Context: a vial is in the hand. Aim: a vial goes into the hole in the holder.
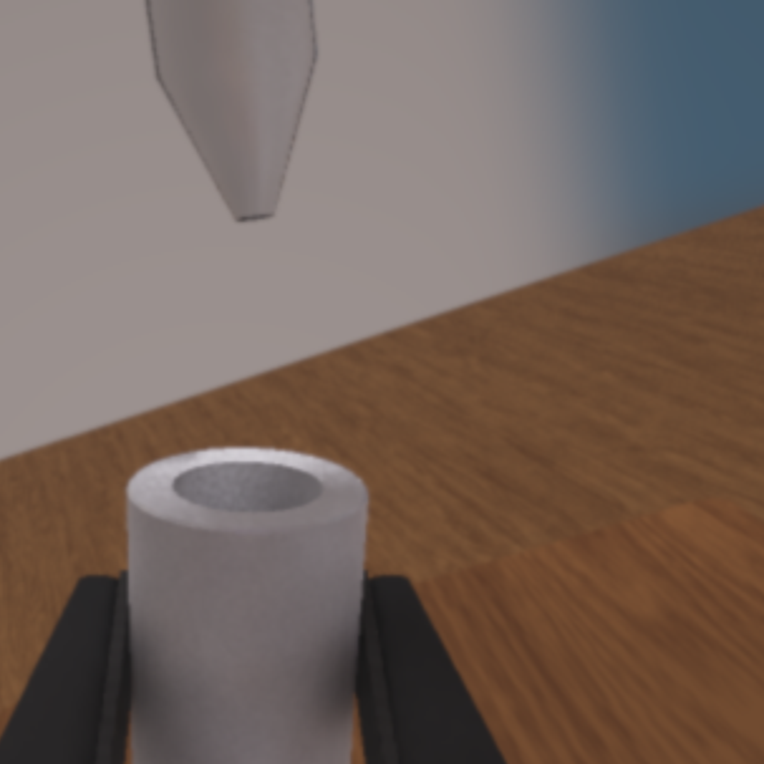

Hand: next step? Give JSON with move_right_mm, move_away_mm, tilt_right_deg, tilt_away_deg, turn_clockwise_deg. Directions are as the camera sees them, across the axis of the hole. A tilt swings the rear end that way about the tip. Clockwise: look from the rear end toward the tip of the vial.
{"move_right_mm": 0.0, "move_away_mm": 0.1, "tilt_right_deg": 8, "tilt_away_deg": -2, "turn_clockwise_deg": 0}
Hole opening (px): (247, 485)
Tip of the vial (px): (254, 217)
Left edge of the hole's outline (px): (171, 483)
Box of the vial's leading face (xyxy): [235, 214, 274, 221]
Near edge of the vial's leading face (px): (254, 220)
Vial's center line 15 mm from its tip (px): (236, 65)
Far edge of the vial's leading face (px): (254, 215)
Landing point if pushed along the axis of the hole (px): (248, 485)
